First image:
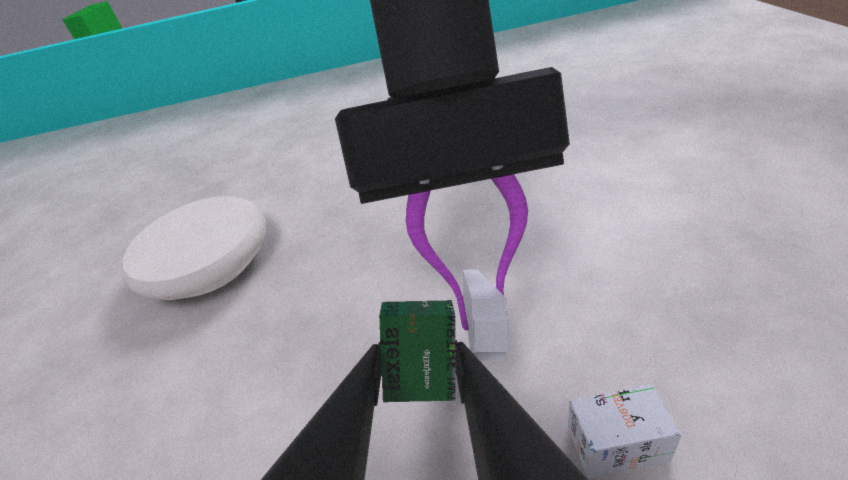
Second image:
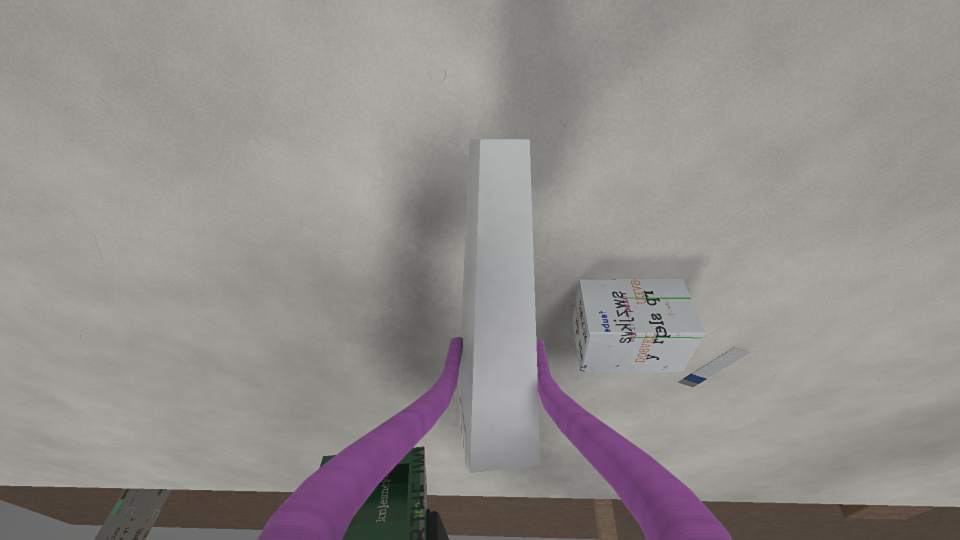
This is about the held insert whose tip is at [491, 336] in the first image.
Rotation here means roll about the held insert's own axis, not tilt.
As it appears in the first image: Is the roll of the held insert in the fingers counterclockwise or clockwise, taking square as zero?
clockwise

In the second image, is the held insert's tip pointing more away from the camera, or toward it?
away

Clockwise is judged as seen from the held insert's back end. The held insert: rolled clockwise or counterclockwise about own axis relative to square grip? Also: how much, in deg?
counterclockwise, 10°
